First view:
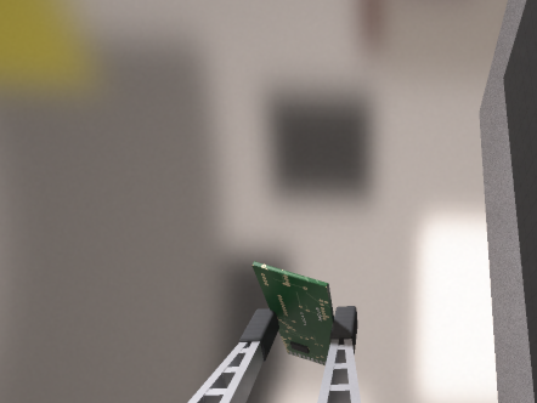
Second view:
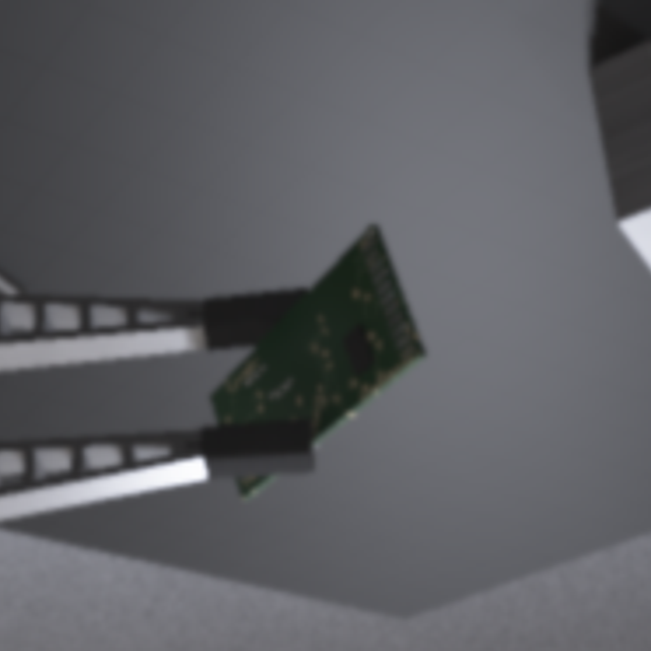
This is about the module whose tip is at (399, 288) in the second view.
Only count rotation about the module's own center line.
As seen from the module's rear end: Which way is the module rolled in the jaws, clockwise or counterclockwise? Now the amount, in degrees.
clockwise, 19°

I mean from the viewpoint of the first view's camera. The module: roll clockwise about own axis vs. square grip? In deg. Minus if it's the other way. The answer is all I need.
19

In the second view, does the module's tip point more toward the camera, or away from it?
toward
